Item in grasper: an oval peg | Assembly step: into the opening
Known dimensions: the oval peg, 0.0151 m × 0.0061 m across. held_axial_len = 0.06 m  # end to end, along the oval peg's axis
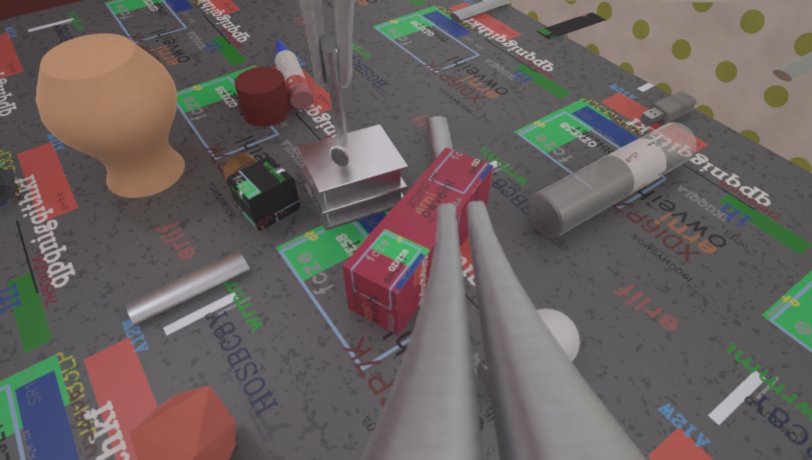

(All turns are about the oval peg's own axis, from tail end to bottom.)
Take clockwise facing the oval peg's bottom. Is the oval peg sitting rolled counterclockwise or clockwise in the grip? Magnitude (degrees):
21° clockwise

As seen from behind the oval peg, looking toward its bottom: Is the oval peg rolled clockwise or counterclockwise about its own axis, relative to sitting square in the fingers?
Counterclockwise

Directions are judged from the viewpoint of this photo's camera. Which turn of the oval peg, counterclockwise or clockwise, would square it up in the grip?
Clockwise

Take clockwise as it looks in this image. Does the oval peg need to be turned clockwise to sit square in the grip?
Yes
